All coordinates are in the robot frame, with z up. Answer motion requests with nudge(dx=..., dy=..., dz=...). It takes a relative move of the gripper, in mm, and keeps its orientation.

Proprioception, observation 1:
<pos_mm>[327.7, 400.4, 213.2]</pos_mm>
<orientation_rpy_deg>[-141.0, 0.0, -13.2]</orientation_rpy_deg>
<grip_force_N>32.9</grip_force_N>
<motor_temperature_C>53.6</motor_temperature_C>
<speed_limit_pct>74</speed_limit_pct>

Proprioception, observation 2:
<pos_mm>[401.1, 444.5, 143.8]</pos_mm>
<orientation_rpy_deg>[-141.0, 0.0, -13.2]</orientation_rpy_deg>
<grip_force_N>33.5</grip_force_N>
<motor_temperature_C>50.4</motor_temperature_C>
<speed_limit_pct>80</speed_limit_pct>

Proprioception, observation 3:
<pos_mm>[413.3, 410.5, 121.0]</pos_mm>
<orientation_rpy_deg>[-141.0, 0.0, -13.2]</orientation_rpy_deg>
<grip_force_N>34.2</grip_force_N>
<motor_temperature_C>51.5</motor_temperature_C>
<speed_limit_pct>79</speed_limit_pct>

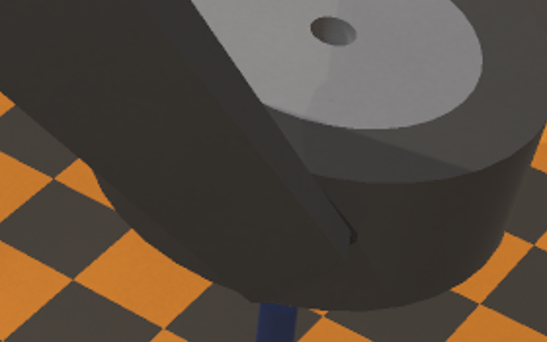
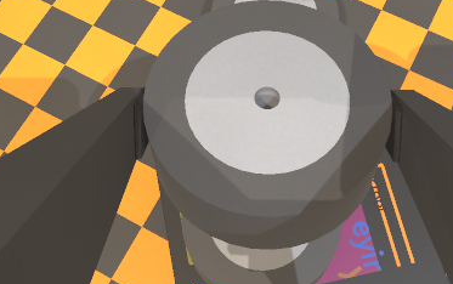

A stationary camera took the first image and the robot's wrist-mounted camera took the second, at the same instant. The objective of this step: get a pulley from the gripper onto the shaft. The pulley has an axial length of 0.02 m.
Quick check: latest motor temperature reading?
51.5 C

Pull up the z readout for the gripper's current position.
121.0

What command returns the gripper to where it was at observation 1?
nudge(dx=-85.6, dy=-10.1, dz=92.2)
